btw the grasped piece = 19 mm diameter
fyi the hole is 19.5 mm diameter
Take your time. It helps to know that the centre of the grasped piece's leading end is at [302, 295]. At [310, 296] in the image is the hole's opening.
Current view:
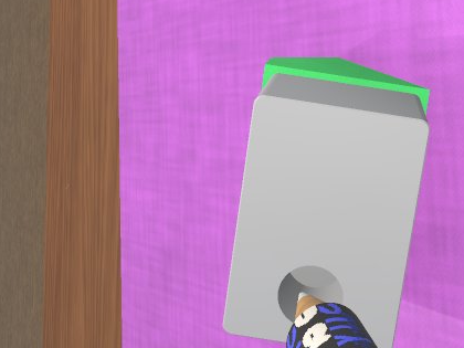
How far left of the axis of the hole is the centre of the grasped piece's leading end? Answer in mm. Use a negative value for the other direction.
2.4
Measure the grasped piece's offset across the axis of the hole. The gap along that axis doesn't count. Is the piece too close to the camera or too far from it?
Too close
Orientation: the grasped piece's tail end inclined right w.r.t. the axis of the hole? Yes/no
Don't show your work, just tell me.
yes
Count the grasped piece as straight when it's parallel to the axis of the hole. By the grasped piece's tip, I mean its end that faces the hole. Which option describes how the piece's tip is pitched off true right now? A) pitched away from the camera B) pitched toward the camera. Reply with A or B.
A
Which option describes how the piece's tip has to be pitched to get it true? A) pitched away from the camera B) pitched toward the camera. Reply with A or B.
B
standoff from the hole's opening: 9.4 mm
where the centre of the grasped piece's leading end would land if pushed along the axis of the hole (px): [305, 278]
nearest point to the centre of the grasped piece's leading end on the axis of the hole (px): [307, 314]
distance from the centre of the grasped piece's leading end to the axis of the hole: 5.8 mm
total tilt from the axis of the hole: 17.6°
